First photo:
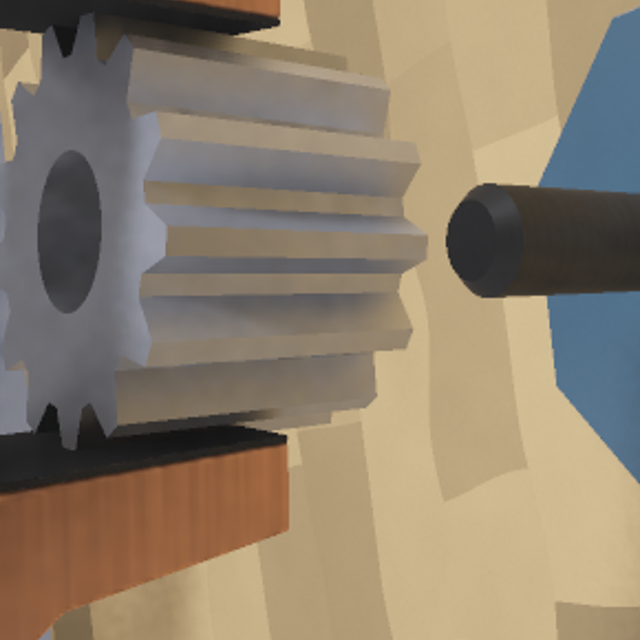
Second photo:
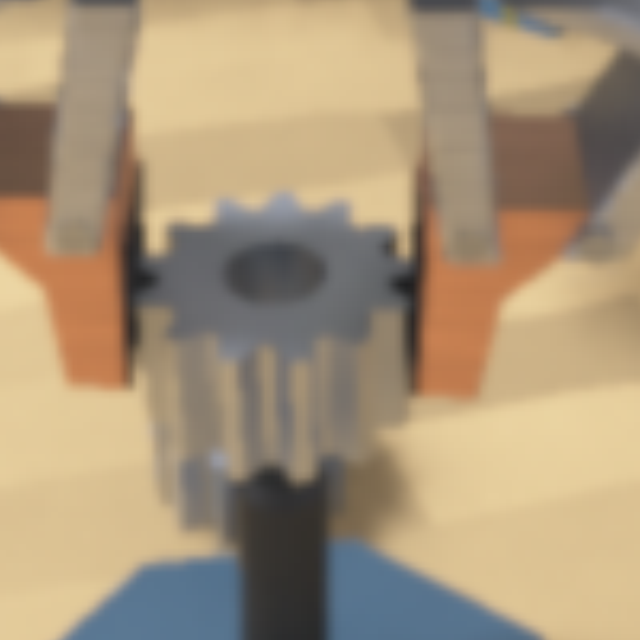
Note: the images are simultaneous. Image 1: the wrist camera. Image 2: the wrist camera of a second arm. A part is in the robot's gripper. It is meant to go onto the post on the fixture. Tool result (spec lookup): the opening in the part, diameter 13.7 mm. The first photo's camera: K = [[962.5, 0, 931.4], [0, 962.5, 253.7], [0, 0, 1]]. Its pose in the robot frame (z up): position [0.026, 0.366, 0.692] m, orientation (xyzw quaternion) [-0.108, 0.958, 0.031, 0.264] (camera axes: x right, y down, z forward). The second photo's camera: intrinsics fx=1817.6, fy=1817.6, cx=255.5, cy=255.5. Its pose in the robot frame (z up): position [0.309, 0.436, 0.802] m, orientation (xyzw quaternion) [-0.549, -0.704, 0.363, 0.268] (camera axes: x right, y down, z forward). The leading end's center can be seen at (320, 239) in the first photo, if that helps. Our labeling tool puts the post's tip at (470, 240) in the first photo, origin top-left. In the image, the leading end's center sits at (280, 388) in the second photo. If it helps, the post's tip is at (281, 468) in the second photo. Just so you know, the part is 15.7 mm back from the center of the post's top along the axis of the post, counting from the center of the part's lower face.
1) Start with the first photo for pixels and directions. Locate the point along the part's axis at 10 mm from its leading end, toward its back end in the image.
(205, 235)

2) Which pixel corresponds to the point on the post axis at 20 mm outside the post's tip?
(279, 238)

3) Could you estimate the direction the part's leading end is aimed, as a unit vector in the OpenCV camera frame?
[0.52, 0.02, 0.86]

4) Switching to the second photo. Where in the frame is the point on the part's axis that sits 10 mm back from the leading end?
(277, 331)

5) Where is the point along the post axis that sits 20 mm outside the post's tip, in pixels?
(279, 359)

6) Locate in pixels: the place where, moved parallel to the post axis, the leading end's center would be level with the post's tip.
(281, 473)

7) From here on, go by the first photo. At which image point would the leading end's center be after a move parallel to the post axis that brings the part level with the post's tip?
(465, 240)

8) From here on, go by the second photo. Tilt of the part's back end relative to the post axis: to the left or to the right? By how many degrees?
1 deg left

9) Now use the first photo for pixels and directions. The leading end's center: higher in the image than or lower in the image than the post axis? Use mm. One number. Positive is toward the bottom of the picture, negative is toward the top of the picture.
0.0
